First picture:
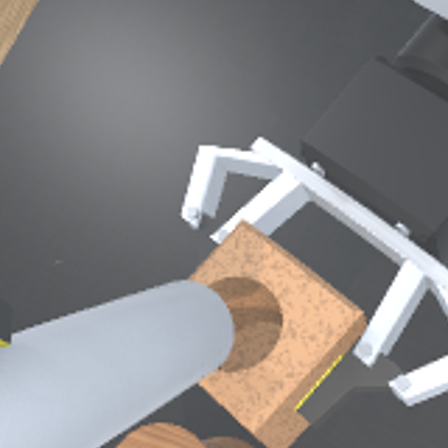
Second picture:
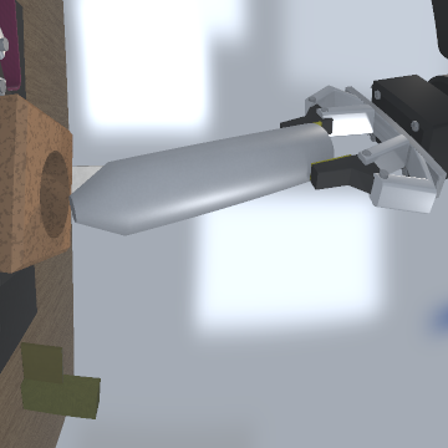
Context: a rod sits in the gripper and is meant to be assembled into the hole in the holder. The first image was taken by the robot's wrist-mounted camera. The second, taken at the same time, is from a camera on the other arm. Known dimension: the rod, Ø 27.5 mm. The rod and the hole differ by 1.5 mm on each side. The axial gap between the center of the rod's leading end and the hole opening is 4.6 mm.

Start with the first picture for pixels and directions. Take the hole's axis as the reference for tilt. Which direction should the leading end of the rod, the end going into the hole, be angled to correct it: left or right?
left
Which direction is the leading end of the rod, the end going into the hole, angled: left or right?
right
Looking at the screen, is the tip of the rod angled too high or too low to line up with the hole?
Too high
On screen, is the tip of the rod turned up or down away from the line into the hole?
up
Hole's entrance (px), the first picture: [233, 323]
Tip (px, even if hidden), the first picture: [207, 319]
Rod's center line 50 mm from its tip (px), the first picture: [136, 353]
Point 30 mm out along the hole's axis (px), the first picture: [205, 287]
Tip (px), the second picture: [72, 209]
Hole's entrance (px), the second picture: [56, 194]
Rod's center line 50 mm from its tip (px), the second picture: [195, 180]
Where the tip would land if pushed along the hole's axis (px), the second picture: [60, 208]
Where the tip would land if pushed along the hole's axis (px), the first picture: [211, 324]
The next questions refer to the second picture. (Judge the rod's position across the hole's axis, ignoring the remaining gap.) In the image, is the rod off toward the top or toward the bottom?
Bottom
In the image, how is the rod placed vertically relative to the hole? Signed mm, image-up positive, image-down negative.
-5.0 mm
